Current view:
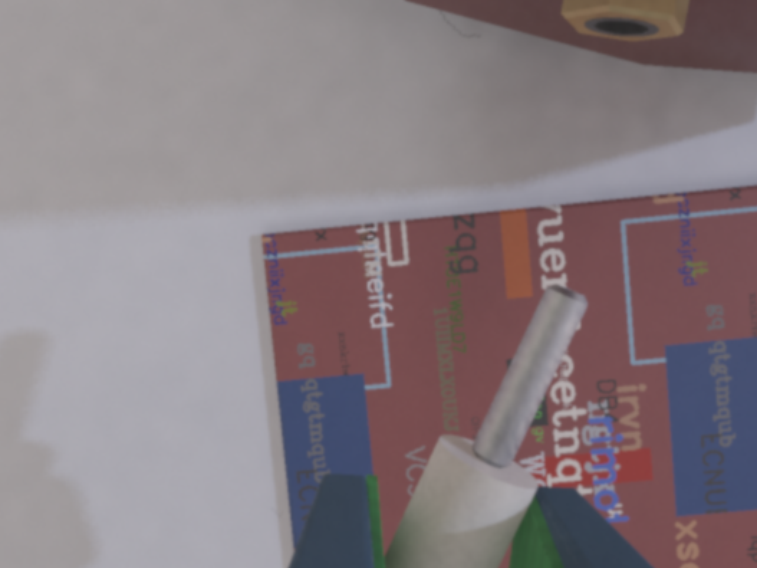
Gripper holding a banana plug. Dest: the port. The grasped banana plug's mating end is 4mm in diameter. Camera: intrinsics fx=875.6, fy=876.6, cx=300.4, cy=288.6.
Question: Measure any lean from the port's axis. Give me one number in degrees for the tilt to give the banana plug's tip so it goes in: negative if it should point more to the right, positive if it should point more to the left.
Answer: +14°
